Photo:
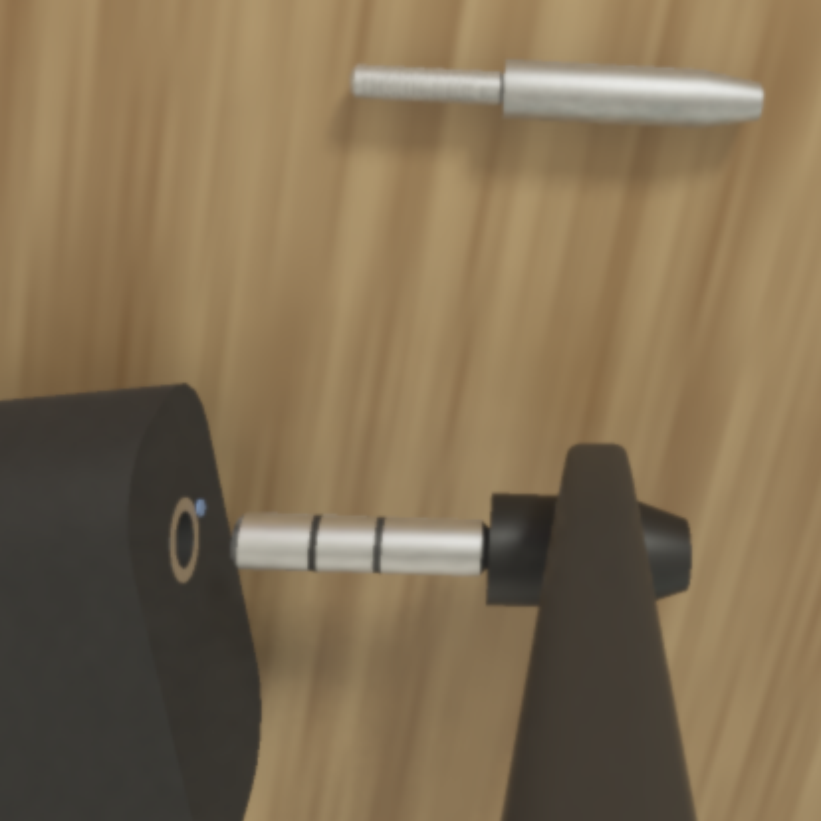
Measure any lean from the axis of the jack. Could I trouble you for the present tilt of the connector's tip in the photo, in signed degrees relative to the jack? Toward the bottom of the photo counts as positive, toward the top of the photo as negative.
-7°
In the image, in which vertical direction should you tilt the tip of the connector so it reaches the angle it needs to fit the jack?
Down
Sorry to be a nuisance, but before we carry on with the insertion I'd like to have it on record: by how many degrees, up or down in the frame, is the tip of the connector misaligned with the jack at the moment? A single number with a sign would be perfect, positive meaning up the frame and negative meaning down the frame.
+7°
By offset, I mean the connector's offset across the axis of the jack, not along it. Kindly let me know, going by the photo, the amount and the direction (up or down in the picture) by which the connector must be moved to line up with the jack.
Up, 0.6 mm
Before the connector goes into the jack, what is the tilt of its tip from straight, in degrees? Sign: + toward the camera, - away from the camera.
+5°
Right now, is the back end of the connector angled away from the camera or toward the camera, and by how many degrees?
Away from the camera, 5 degrees
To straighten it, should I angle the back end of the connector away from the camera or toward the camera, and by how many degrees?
Toward the camera, 5 degrees
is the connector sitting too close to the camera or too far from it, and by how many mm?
too close to the camera, 1.8 mm
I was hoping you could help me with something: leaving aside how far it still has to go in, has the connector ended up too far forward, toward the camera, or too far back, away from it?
forward
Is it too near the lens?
Yes
